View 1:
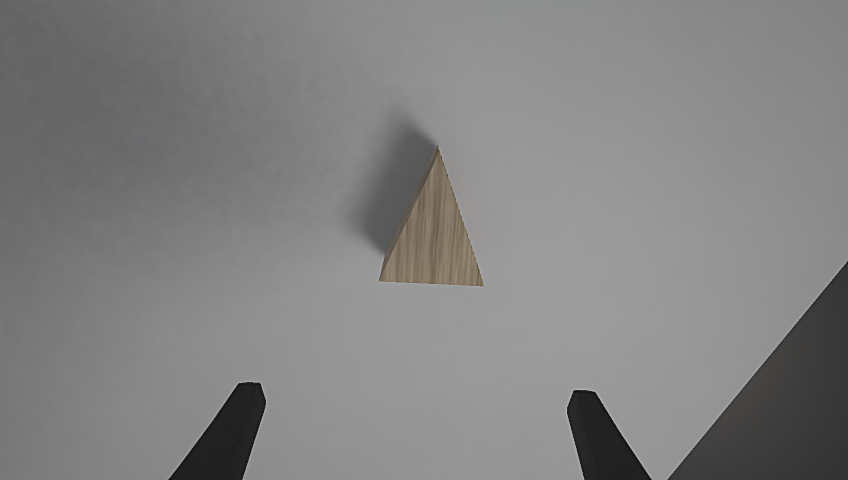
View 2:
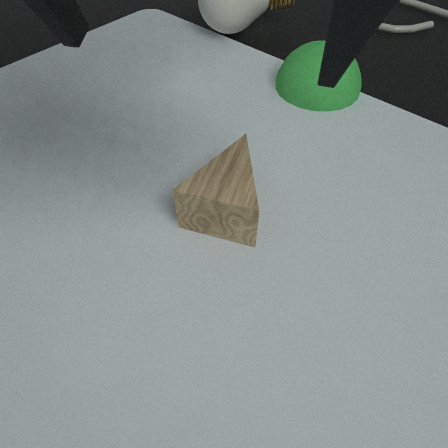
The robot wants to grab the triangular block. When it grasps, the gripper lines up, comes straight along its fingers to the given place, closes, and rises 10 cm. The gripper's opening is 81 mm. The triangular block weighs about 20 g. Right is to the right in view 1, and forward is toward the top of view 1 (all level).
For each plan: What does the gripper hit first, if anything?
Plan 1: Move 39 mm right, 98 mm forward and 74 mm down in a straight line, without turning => Nothing
